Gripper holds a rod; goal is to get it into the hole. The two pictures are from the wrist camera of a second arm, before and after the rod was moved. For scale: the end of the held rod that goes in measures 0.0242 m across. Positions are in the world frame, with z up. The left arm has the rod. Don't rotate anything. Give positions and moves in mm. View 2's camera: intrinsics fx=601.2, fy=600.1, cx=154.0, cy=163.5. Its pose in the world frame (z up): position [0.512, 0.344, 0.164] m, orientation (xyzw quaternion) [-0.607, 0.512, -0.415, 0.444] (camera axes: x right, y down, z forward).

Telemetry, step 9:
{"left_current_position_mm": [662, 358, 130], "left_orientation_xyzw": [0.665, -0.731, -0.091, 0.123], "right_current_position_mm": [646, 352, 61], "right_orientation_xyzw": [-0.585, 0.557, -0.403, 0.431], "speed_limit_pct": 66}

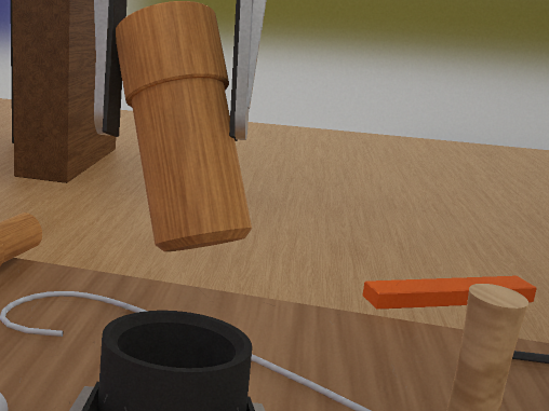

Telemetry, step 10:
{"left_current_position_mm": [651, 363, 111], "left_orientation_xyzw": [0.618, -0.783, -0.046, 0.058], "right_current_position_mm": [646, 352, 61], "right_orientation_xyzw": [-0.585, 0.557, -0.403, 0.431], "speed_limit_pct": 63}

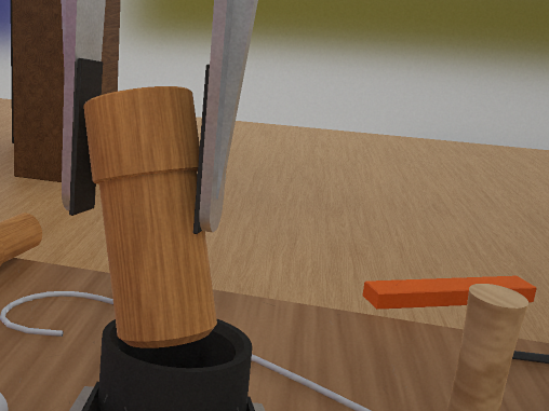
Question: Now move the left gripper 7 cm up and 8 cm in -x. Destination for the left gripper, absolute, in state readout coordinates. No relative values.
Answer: [571, 363, 181]

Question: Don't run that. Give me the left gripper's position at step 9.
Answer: [662, 358, 130]

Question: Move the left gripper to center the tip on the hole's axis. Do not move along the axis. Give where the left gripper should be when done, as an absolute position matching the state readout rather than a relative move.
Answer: [658, 361, 110]
